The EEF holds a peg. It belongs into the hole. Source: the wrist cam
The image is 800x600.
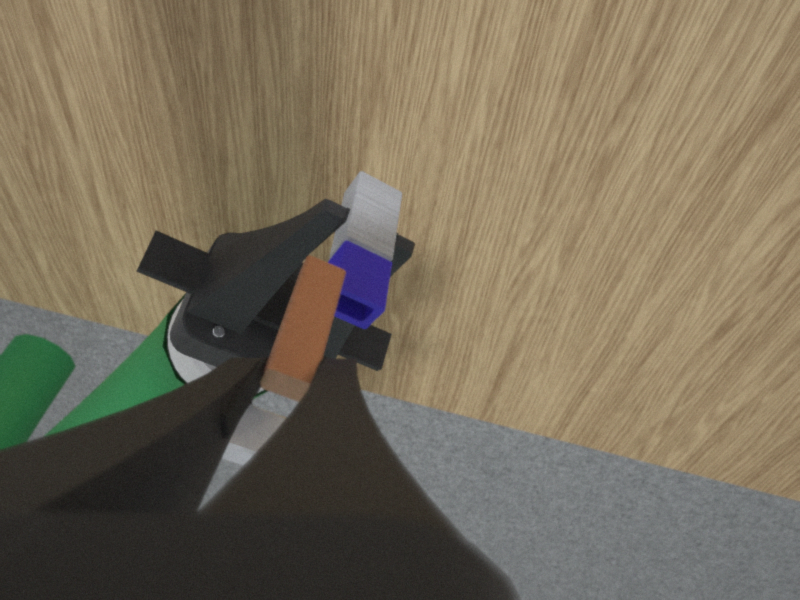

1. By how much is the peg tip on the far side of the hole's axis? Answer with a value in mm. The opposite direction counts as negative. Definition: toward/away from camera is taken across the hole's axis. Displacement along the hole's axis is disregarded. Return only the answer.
-13.8

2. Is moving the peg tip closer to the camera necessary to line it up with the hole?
No

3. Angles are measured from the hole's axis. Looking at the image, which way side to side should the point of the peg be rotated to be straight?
Left

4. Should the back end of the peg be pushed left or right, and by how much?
Right, 2°

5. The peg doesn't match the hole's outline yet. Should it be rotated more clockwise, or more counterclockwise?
It should be rotated more clockwise.

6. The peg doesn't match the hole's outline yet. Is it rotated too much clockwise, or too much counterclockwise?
It's rotated too much counterclockwise.

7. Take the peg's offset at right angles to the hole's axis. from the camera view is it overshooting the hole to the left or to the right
to the left

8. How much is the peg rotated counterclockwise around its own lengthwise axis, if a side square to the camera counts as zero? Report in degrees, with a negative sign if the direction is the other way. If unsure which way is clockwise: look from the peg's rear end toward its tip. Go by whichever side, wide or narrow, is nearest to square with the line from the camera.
-7

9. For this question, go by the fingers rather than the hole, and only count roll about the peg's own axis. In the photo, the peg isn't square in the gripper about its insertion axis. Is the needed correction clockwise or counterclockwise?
Counterclockwise

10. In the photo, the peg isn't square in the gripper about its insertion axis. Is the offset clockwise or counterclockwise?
Clockwise

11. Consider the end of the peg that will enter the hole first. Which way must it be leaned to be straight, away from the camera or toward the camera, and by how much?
Toward the camera, 9°

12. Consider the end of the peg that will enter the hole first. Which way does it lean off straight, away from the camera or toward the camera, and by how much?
Away from the camera, 9°

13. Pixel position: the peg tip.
(322, 272)

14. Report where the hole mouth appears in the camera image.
(351, 308)

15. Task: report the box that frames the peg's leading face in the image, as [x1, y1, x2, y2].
[298, 254, 347, 289]

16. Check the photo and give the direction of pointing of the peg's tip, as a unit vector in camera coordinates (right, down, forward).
[0.11, -0.66, 0.75]

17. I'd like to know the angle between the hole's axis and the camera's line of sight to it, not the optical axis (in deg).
52

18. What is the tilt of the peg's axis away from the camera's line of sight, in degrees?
41

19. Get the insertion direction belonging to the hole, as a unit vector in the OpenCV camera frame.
[0.10, -0.77, 0.63]

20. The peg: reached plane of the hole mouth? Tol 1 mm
Yes

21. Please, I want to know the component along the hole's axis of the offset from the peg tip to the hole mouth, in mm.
1.0

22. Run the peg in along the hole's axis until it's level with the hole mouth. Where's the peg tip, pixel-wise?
(323, 269)

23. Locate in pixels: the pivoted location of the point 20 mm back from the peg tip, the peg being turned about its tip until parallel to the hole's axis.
(308, 335)

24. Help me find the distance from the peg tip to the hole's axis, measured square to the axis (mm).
16.6

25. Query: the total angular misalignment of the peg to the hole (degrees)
9
